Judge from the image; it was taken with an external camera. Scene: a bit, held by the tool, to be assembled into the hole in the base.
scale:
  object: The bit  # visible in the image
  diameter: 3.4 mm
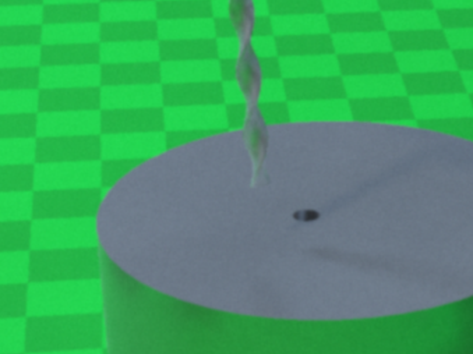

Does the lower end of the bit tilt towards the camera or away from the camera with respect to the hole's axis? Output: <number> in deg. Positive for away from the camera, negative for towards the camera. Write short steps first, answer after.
If it were straight, the bit would be seen about 65° from end-on
It's seen about 71° from end-on
Its rear end leans 71 - 65 = 6° away from the camera, so its lower end points towards the camera
Final answer: -6
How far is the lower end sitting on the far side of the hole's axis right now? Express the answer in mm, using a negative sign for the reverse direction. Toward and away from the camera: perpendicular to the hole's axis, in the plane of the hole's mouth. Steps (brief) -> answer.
Lower end at (260, 184), hole at (306, 215)
Gap along the axis ≈ 8.3 mm
Pushed straight in, it lands at (263, 238)
Its miss has a component of 22.2 px towards the camera
Scale that way ≈ 3.13 px/mm
Offset = 22.2 / 3.13 = 7.1 mm
Final answer: -7.1
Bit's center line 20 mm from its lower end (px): (245, 41)
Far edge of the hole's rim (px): (305, 209)
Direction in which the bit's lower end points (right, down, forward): [0.05, 0.90, 0.43]
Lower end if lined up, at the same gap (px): (304, 161)
